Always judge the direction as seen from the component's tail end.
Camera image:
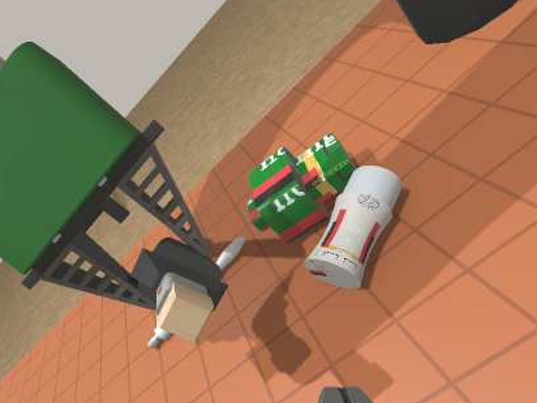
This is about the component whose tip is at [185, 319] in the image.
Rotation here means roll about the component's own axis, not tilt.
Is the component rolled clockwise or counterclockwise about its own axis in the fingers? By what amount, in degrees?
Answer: clockwise, 16.0 deg
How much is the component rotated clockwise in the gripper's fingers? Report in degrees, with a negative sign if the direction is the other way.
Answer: 16.0
